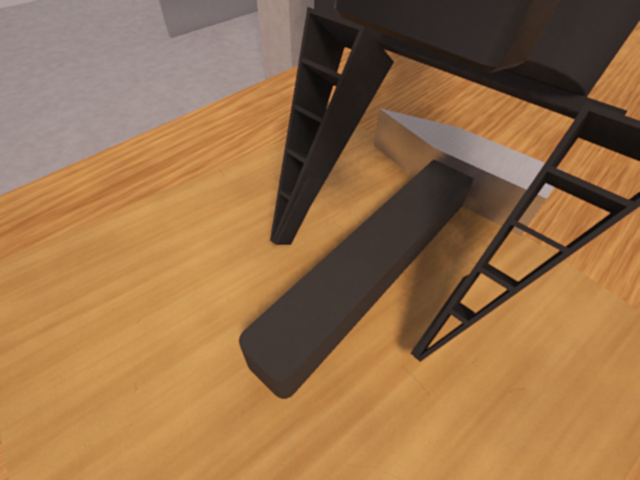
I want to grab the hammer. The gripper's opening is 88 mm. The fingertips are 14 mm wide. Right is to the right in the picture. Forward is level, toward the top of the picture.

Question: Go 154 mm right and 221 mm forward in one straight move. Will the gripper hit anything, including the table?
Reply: Yes
